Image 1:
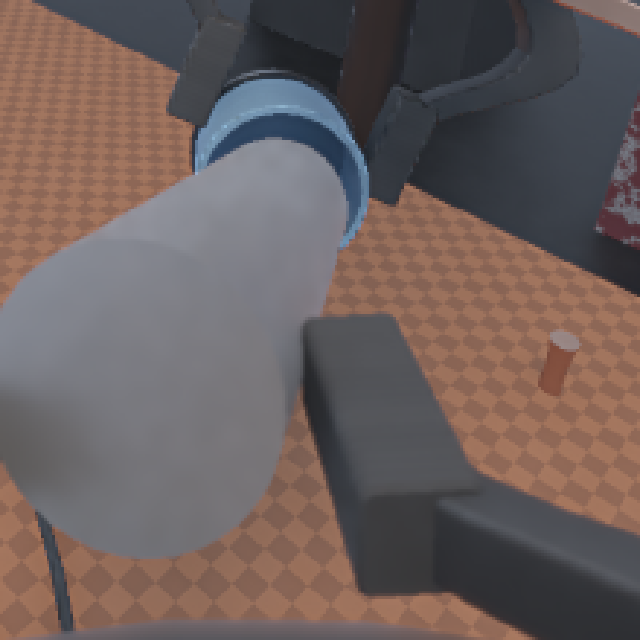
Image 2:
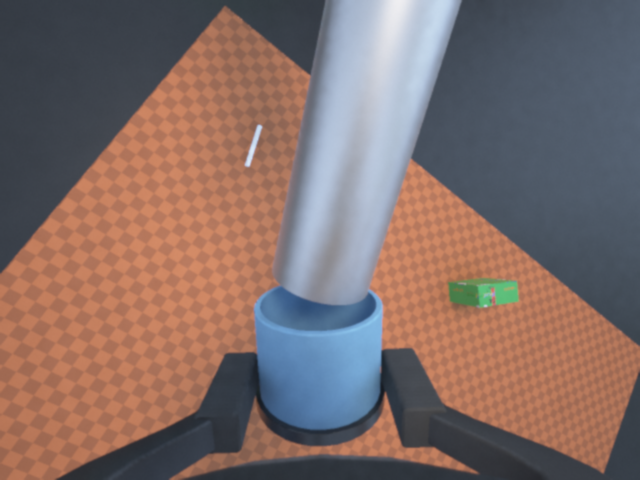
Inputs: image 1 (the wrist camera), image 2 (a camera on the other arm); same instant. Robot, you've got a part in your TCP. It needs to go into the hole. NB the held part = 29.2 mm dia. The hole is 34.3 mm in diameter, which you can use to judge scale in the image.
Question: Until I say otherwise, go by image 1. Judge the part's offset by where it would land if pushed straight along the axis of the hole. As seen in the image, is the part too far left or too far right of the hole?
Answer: Too far left
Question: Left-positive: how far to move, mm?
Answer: -1.7 mm
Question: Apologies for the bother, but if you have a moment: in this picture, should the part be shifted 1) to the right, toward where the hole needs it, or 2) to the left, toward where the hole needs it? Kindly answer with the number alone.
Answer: 1
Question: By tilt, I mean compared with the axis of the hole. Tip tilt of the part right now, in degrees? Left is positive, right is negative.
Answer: -8°
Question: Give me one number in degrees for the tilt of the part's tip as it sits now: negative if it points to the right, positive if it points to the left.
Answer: -8°
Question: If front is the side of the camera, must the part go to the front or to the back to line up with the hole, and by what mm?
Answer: To the front, 1.2 mm.
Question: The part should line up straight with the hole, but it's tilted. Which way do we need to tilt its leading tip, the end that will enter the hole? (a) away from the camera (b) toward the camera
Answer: b
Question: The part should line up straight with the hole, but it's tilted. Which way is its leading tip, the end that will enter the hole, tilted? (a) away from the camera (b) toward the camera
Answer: a
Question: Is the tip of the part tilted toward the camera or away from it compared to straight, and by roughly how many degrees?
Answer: Away from the camera, 13°
